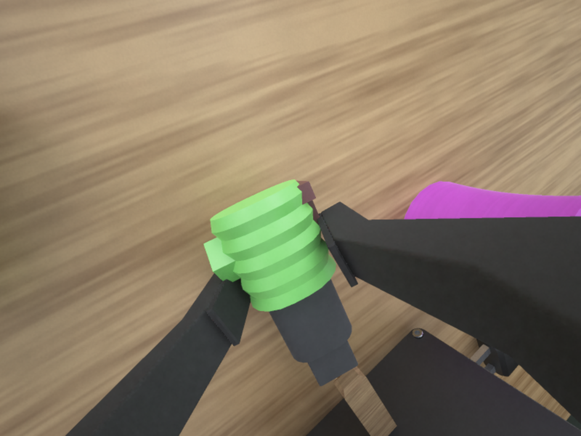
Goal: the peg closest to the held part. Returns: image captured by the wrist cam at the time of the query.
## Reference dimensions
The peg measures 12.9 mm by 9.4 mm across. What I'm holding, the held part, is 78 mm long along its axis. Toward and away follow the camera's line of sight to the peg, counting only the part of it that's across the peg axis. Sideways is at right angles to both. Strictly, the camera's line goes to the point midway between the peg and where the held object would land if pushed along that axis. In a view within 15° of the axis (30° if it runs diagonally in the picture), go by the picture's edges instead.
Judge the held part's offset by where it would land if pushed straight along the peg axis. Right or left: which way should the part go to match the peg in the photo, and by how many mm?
Right, 1.6 mm

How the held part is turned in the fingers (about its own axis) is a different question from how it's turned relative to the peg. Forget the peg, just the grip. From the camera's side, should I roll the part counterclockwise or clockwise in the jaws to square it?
clockwise

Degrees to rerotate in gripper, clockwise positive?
+12°

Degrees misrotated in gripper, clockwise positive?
-12°

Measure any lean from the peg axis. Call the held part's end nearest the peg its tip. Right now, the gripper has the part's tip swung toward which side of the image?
Left

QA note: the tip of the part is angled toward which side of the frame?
Left

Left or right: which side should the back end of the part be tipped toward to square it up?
Left

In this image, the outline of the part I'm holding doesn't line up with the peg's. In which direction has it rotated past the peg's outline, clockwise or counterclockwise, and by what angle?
Clockwise, 10°.

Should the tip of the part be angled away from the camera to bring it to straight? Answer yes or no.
yes

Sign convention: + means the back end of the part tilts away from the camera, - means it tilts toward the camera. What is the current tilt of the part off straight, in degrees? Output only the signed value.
+4

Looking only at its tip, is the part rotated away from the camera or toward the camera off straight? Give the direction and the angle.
Toward the camera, 4°
